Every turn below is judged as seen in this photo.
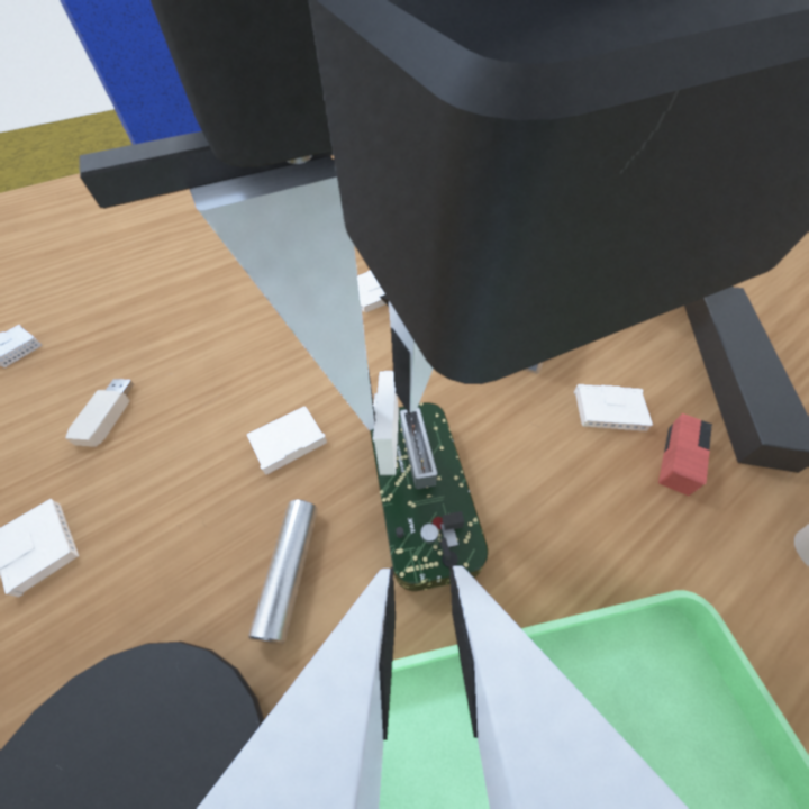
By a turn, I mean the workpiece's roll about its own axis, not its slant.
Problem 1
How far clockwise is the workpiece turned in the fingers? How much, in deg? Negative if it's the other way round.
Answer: 28
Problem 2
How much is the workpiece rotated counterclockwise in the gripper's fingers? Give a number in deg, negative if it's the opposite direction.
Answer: -28
